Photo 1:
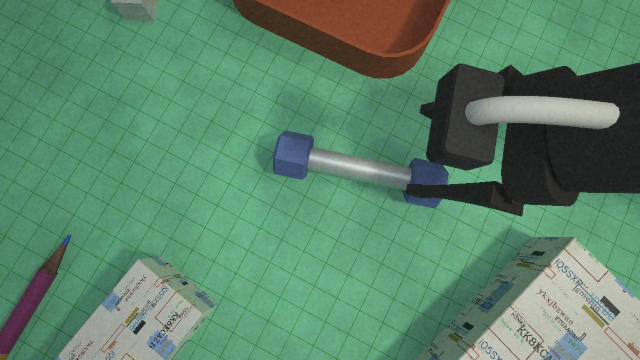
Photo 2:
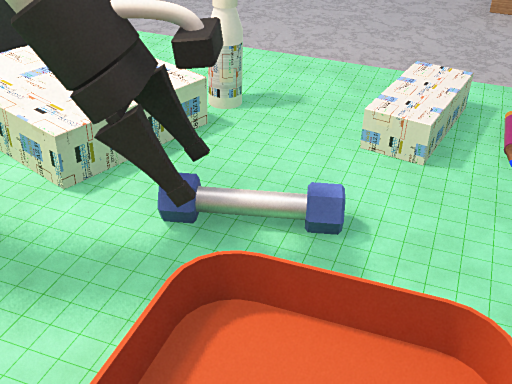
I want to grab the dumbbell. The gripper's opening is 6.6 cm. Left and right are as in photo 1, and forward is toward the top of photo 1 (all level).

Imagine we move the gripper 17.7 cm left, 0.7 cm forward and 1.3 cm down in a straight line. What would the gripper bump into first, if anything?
Nothing
